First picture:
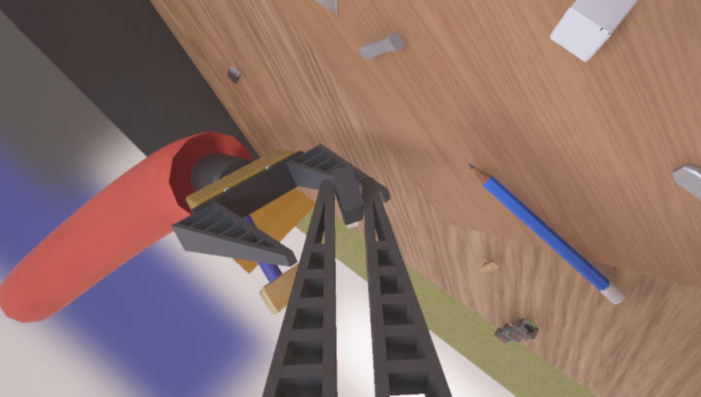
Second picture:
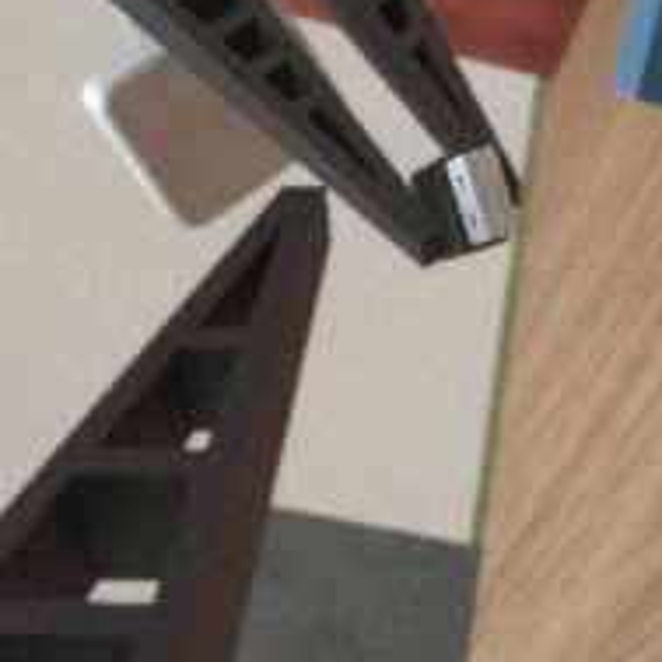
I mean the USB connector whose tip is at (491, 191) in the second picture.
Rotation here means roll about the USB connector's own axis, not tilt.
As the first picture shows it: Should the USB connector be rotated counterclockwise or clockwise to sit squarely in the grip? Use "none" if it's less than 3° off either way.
Clockwise
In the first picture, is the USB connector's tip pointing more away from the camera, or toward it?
Away
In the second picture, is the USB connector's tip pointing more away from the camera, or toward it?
Toward
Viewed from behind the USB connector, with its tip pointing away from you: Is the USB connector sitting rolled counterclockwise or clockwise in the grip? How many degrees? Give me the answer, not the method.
Counterclockwise, 16°
